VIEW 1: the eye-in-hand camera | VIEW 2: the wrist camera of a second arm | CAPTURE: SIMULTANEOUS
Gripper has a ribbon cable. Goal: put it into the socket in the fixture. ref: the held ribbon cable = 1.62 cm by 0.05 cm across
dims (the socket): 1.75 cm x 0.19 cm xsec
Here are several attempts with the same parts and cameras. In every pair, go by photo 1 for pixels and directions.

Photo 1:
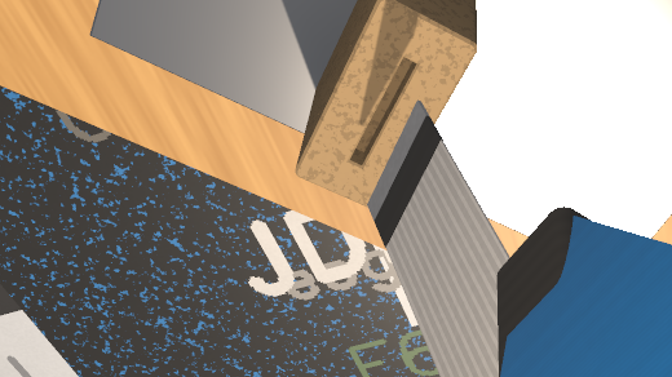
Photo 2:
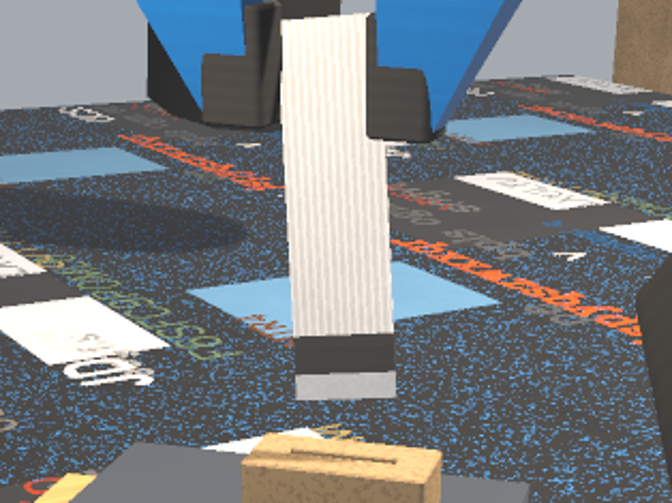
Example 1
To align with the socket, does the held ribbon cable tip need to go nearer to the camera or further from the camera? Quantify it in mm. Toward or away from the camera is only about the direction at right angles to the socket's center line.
1 mm nearer
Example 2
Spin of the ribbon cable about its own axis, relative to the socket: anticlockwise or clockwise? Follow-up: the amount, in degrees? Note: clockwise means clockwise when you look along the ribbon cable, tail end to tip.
0.8 degrees anticlockwise
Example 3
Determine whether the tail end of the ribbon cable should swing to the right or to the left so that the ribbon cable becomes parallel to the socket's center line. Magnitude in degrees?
17.5 degrees left
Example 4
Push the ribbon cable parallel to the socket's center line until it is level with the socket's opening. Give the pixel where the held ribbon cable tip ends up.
(396, 121)
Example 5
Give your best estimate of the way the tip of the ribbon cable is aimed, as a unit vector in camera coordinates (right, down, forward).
[-0.32, -0.66, 0.68]

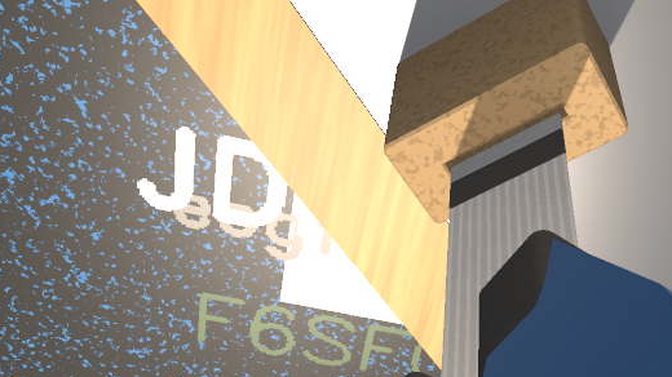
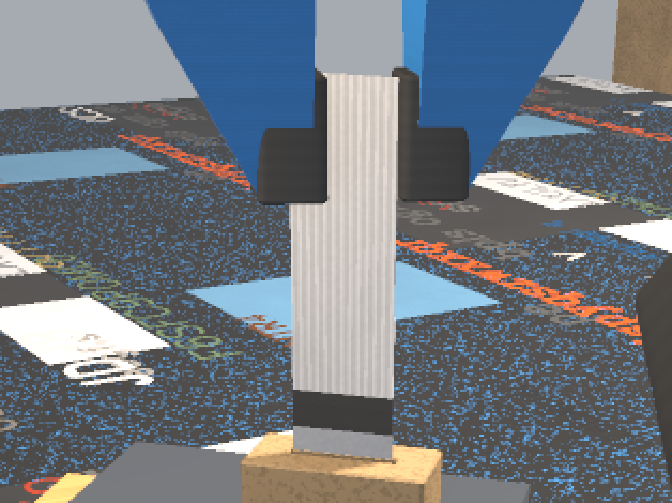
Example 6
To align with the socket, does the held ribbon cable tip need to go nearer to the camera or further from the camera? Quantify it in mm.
0 mm
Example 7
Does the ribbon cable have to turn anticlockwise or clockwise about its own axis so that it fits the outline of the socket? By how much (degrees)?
0.0 degrees
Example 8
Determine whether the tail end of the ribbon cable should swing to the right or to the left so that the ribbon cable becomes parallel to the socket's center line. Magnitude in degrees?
0.0 degrees
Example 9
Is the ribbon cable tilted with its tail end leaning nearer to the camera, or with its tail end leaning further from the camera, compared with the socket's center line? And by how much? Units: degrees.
0.0 degrees
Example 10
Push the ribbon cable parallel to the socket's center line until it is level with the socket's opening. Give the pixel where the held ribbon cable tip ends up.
(505, 141)
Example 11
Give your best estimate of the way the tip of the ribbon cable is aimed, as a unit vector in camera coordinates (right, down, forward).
[0.00, -0.67, 0.74]

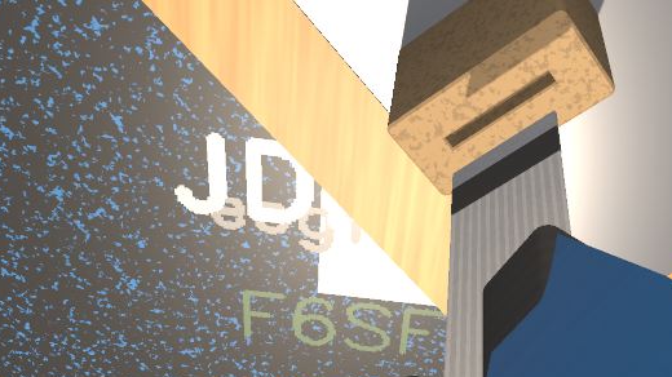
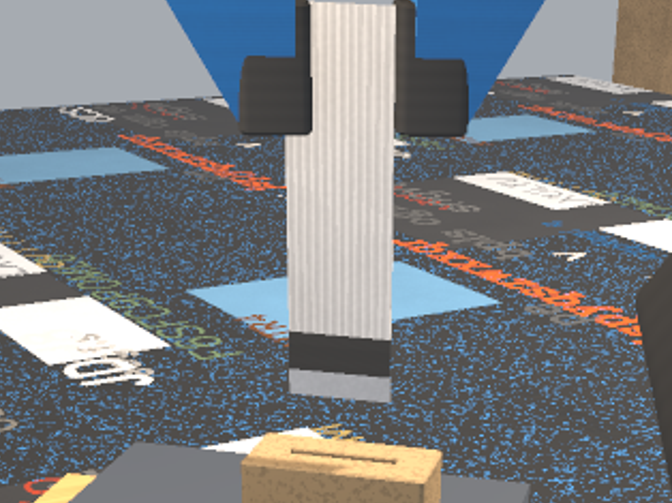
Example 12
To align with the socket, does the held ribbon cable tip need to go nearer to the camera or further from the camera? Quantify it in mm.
0 mm
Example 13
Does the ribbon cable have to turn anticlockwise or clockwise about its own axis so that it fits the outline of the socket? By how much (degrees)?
0.0 degrees
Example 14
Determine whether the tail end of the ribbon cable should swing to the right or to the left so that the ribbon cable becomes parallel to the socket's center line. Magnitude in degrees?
0.2 degrees right
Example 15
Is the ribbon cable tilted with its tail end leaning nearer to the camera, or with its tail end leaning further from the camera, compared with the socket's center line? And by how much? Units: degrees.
0.3 degrees nearer
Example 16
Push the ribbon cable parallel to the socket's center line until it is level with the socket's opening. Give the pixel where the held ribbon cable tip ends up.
(502, 109)
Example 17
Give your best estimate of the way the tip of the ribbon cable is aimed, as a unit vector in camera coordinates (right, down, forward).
[0.00, -0.67, 0.74]

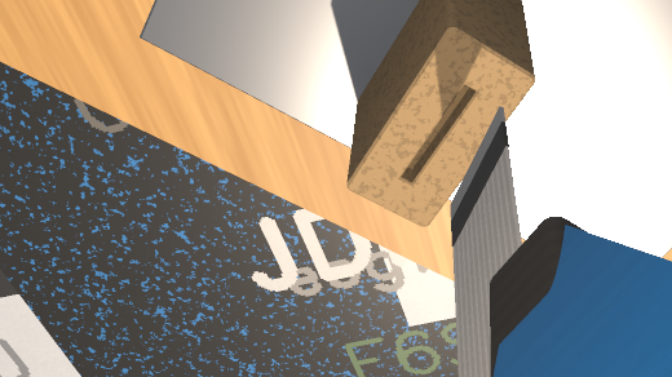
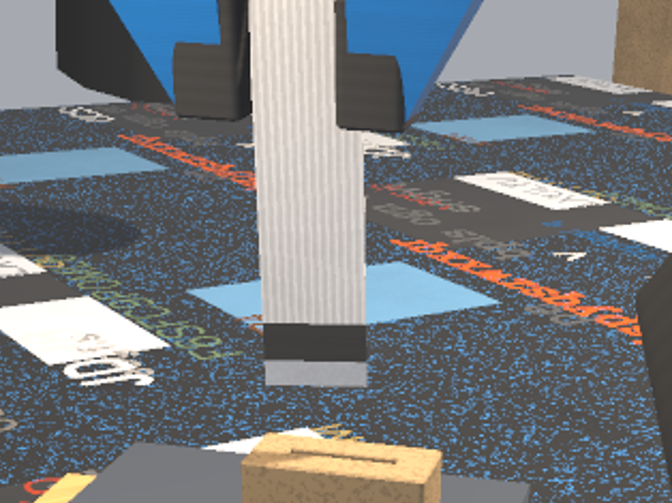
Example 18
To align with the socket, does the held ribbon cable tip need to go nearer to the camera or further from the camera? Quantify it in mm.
3 mm further
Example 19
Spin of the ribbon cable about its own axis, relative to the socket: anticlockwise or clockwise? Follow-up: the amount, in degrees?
9.0 degrees anticlockwise
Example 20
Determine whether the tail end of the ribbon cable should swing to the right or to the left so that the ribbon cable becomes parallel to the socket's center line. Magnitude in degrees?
0.8 degrees left
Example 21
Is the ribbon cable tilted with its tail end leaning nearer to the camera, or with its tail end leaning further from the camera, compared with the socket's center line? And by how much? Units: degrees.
1.2 degrees nearer
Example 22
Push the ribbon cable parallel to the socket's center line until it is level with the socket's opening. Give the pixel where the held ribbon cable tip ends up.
(473, 119)
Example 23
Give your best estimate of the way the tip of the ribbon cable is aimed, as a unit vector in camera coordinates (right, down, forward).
[-0.05, -0.67, 0.74]
